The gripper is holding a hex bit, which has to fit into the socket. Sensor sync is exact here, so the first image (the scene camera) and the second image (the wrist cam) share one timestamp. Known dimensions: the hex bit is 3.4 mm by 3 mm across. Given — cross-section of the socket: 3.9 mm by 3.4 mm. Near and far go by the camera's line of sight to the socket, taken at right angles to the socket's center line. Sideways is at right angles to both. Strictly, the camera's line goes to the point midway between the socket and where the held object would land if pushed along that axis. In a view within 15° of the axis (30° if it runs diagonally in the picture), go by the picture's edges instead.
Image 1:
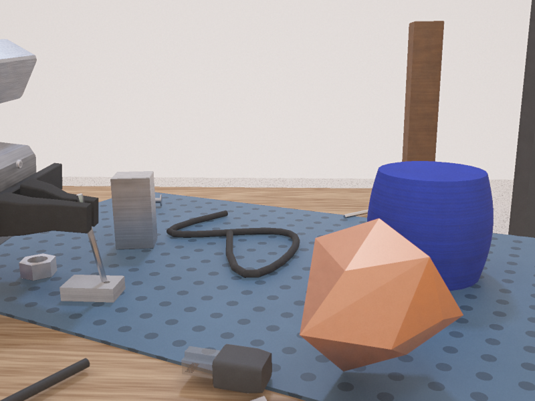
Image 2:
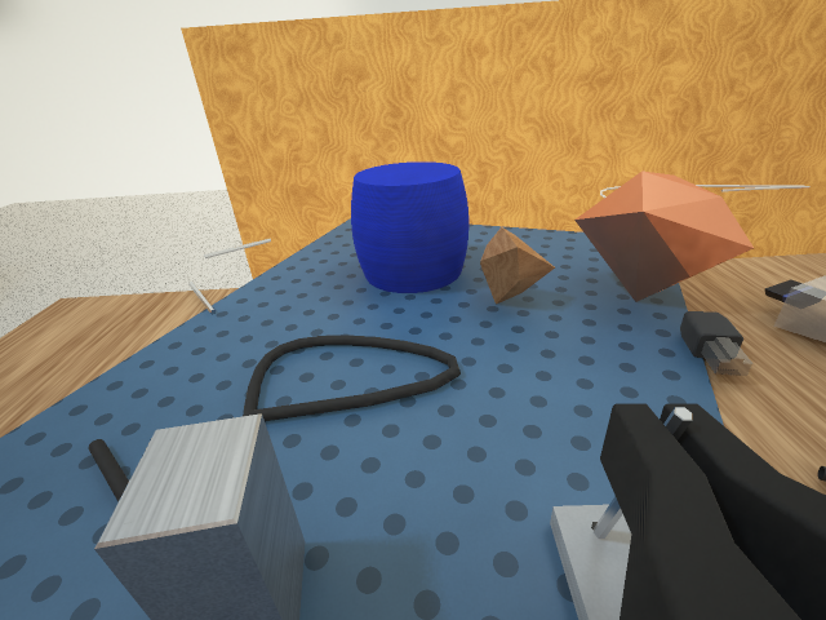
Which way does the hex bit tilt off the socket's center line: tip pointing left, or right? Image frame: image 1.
right

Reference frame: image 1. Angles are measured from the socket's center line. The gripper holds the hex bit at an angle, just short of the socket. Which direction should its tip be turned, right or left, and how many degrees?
Left, 10 degrees

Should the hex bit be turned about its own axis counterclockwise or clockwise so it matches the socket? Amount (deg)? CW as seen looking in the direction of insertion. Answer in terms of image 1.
0 deg

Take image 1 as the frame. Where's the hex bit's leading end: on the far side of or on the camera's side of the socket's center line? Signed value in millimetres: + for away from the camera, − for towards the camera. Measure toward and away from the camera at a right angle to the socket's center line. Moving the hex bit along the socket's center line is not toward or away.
1

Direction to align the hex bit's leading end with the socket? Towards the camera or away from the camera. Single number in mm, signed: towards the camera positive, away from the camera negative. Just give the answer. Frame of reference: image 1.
1

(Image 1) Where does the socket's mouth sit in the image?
[107, 282]

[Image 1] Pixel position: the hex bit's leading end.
[104, 281]

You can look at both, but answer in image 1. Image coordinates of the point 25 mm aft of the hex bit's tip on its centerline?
[92, 241]

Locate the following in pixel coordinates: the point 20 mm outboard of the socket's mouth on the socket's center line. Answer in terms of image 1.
[104, 249]

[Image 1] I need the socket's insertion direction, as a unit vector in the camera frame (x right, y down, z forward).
[0.01, 0.97, 0.25]

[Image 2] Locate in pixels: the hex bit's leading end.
[599, 532]

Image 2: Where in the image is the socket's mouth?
[598, 527]

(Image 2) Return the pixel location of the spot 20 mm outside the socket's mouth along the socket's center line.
[612, 480]

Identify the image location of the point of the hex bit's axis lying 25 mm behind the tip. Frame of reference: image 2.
[631, 487]

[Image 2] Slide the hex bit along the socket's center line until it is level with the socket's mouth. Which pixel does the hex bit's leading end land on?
[599, 533]

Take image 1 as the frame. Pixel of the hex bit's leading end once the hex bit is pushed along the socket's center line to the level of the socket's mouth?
[104, 281]

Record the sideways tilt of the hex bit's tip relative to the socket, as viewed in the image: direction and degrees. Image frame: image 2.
Left, 8°

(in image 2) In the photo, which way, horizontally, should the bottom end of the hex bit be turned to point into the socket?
Right
